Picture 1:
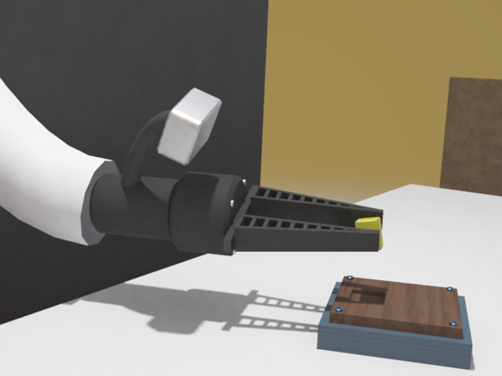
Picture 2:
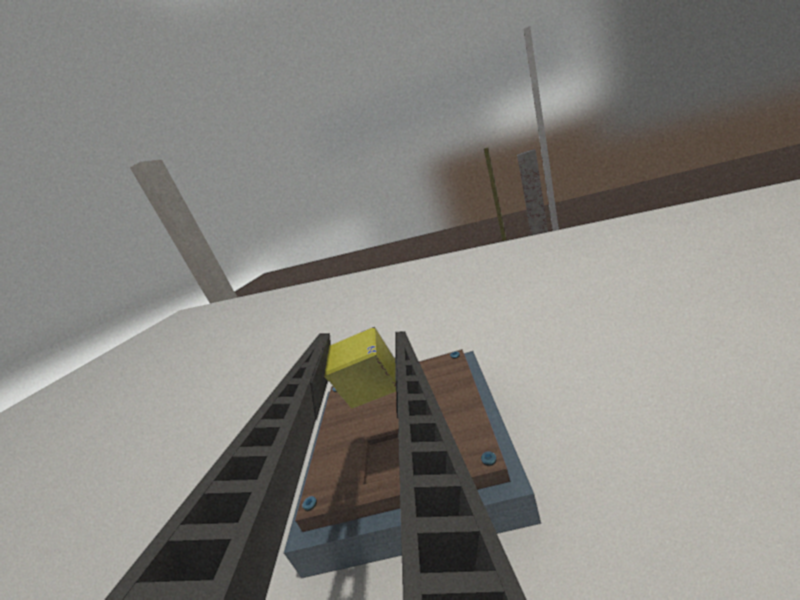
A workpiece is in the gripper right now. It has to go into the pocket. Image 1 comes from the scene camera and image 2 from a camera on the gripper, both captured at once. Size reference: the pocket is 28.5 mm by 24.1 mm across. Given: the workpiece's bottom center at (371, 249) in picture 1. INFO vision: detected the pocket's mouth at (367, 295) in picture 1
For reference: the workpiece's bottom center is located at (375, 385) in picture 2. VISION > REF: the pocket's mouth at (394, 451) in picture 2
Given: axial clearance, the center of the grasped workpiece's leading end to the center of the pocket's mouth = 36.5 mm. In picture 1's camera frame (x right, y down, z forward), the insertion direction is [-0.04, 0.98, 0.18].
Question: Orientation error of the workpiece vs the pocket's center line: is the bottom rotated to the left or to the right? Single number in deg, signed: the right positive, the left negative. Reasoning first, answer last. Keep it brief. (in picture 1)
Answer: Bottom at (371, 249)
20 mm back along its center line: (368, 222)
If it were straight, that would be at (373, 222)
The difference has a component of 5.0 px to the left
At about 1.4 px/mm, that's 5.0 / 1.4 = 3.6 mm
Its tail end leans asin(3.6 / 20) = 10° that way, so its bottom points to the right
So: 10
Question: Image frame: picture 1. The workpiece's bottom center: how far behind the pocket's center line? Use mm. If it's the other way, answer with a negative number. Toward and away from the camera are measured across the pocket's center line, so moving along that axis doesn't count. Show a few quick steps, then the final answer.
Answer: Picture 1: bottom at (371, 249), pocket at (367, 295)
Picture 2: bottom at (375, 385), pocket at (394, 451)
Let g be the gap along the axis, d the offset away from picture 1's camera, and s the offset to the right in picture 1
s ≈ 0.2 mm
In picture 1 it looks 33.4 mm out along the axis: 0.95 g + 0.32 d = 33.4
In picture 2 it looks 4.0 mm across the axis (right is positive): -0.97 d + 0.25 s = 4.0
Solving: g = 36.5 mm, d = -4.1 mm
So: -4.1
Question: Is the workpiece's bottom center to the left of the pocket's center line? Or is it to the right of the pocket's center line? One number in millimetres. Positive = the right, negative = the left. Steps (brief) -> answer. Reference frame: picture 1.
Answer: Bottom at (371, 249), pocket at (367, 295)
Gap along the axis ≈ 36.5 mm
Pushed straight in, it lands at (367, 297)
Its miss has a component of 0.3 px to the right
Scale that way ≈ 1.38 px/mm
Offset = 0.3 / 1.38 = 0.2 mm
So: 0.2
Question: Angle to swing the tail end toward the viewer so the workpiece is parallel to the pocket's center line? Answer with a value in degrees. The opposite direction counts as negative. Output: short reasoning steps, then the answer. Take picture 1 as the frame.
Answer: If it were straight, the workpiece would be seen about 75° from end-on
It's seen about 83° from end-on
Its tail end leans 83 - 75 = 8° away from the viewer, so its bottom points toward the viewer
So: 8
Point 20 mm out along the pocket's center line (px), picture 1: (369, 269)
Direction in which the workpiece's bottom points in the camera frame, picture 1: [0.11, 0.99, 0.02]
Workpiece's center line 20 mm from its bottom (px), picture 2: (352, 352)
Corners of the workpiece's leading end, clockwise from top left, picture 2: (355, 380), (395, 364), (398, 390), (354, 407)
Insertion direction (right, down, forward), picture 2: [0.31, 0.88, 0.37]
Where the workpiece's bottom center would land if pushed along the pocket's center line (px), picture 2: (402, 448)
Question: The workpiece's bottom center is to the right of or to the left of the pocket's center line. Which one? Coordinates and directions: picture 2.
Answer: Right
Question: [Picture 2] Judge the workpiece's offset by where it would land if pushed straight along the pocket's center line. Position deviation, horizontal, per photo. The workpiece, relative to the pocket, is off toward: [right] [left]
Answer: Right
